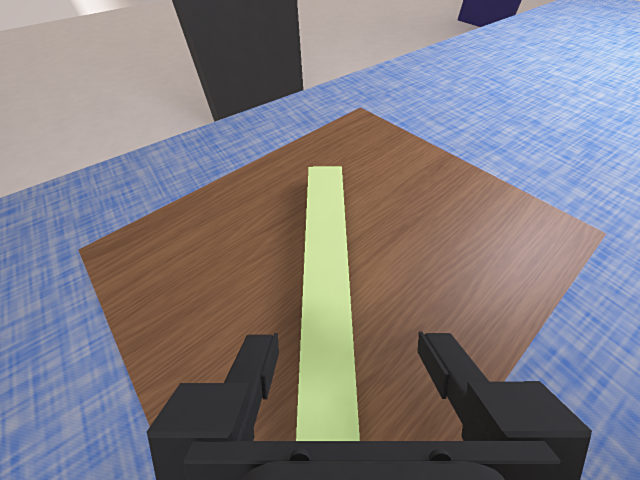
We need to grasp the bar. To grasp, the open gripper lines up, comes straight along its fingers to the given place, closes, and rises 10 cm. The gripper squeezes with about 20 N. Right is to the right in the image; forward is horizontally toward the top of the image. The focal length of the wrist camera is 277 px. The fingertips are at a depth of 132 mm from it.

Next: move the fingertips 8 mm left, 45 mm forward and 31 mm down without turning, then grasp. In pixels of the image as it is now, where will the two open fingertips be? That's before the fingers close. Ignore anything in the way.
(278, 287) and (378, 286)

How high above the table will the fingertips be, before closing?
26 mm

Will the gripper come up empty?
Yes.

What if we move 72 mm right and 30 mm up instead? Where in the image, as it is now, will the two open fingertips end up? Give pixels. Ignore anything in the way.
(453, 317) and (628, 316)

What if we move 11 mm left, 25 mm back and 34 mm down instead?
(262, 412) and (389, 411)
